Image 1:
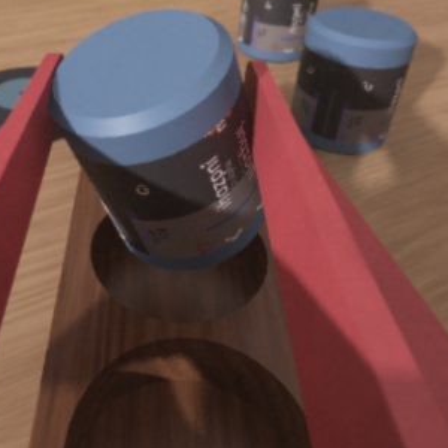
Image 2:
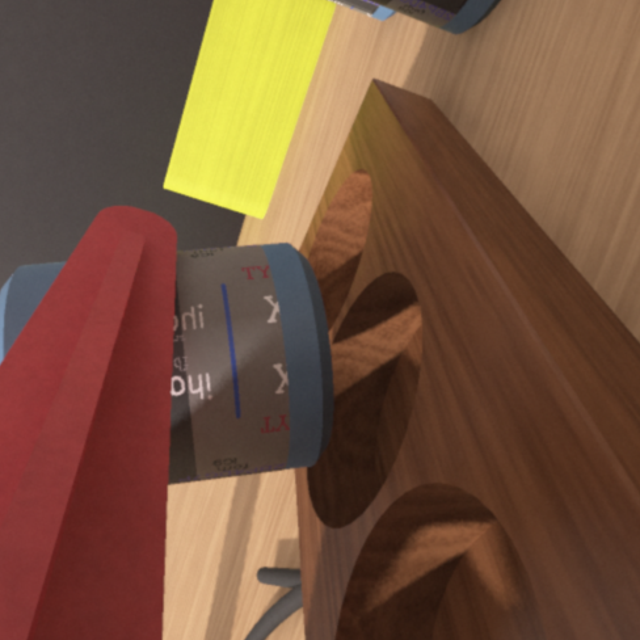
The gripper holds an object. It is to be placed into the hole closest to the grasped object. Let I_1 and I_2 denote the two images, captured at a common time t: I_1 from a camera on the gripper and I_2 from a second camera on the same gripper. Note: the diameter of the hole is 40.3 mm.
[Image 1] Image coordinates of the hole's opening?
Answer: (178, 247)
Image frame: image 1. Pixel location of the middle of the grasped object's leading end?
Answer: (193, 207)
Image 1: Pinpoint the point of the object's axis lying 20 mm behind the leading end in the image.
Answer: (169, 147)
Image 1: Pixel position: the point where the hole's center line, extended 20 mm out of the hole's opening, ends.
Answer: (184, 177)
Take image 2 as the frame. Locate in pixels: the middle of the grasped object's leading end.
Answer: (307, 352)
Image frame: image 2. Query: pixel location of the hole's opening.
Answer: (354, 396)
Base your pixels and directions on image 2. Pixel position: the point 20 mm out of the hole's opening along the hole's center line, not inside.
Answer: (232, 363)
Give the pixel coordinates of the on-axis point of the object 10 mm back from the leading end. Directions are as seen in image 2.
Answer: (243, 359)
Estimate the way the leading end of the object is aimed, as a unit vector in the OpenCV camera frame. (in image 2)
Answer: [0.99, -0.10, 0.11]
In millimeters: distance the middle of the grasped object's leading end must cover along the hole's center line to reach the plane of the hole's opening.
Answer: 8.9 mm
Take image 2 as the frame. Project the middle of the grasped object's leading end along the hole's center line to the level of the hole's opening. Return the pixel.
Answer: (360, 367)
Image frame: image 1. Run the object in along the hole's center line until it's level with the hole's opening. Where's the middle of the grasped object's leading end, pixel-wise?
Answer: (190, 236)
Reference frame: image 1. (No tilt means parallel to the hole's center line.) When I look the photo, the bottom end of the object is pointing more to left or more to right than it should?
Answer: right
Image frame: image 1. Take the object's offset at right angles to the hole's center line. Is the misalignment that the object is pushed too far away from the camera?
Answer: Yes
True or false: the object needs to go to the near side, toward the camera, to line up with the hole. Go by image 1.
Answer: True
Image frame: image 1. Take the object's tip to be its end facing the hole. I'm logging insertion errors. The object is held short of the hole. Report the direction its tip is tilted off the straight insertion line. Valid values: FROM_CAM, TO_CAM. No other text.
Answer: FROM_CAM
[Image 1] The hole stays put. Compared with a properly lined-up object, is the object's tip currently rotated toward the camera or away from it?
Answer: The tip is rotated 12° away from the camera.
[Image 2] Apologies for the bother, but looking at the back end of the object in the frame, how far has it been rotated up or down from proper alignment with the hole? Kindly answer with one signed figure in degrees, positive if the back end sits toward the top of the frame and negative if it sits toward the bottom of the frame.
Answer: -21°
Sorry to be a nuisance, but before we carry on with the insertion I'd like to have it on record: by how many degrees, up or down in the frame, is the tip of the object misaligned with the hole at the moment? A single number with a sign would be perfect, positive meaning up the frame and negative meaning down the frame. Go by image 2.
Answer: +21°
